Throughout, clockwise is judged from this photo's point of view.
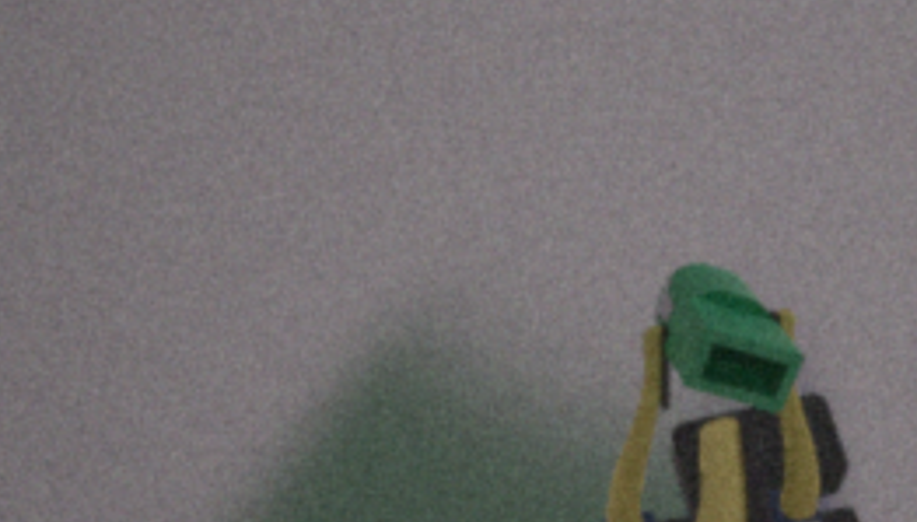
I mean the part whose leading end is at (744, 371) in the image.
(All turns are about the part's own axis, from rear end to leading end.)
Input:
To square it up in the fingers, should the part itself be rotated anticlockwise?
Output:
yes
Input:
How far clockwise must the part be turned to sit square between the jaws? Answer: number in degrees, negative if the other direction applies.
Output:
-25
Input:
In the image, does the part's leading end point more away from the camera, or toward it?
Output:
toward
